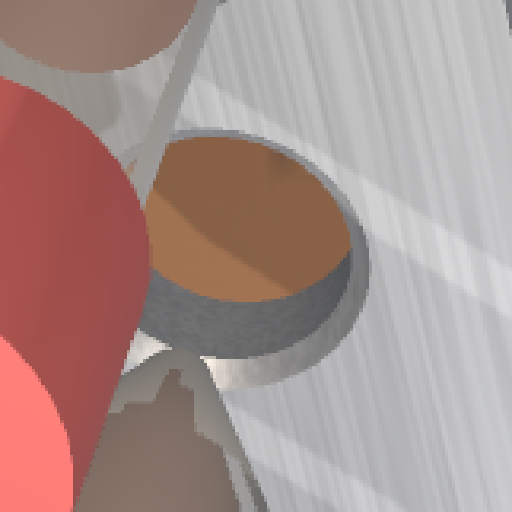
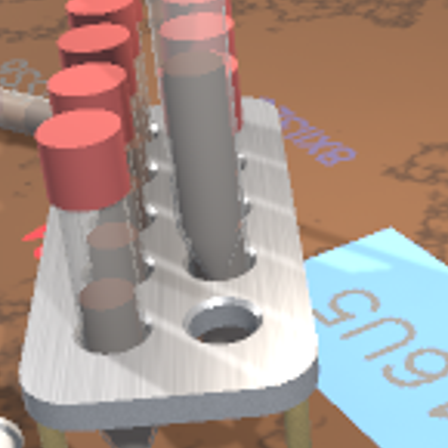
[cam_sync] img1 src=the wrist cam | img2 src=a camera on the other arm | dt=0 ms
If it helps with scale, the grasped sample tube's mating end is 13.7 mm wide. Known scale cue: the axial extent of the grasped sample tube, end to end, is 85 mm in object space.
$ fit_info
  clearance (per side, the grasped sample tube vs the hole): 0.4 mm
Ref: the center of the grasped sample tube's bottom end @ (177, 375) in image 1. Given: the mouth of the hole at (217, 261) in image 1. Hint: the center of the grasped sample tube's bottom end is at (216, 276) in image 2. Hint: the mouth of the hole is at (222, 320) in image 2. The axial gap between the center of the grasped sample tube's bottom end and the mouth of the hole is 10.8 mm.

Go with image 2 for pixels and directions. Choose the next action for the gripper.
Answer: It's lined up and straight, so slide it straight in.
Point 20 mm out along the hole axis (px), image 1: (146, 497)
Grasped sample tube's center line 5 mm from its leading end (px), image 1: (158, 437)
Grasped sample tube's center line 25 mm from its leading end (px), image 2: (204, 167)
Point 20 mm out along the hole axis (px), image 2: (213, 238)
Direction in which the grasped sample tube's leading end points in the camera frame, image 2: [0.12, 0.87, 0.49]
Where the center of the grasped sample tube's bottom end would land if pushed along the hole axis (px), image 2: (221, 319)
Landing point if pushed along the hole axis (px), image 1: (213, 257)
